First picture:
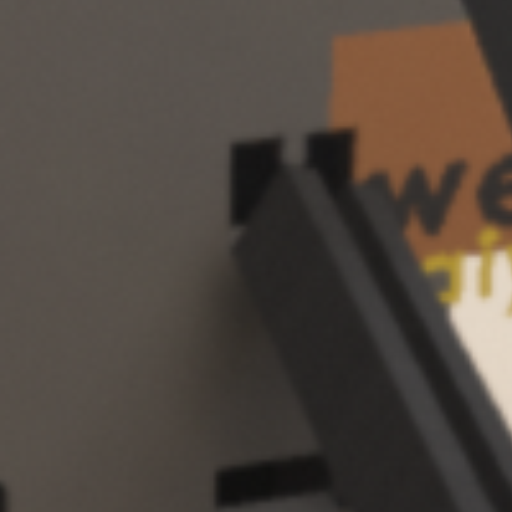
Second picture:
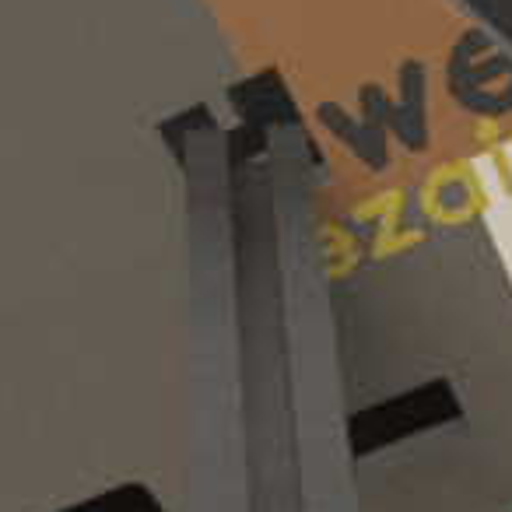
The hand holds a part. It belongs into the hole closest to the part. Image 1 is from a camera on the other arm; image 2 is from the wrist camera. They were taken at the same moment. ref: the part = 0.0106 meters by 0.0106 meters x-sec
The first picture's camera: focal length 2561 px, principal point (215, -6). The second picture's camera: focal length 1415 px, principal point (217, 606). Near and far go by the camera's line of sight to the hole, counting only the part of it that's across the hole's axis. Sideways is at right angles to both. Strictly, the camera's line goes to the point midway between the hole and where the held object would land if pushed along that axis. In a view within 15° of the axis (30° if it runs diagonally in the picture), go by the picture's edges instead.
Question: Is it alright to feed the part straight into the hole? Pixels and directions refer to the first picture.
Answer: No. Swing the part's back end 3° to the right and 6° nearer to the camera, pivoting on its leading end. Roll it 26° anticlockwise, as seen from its back end. Then guide it straight in.
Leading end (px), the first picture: (303, 216)
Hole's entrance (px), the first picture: (292, 192)
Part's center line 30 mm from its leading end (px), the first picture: (413, 435)
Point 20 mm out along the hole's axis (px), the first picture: (362, 308)
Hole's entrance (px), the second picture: (245, 155)
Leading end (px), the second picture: (247, 177)
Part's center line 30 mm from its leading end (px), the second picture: (264, 399)
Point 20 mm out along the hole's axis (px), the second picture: (241, 267)
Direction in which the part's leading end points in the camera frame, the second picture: [-0.03, -0.76, 0.65]
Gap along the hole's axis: 3.6 mm
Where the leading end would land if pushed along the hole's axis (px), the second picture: (247, 159)
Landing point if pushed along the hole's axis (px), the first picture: (291, 197)
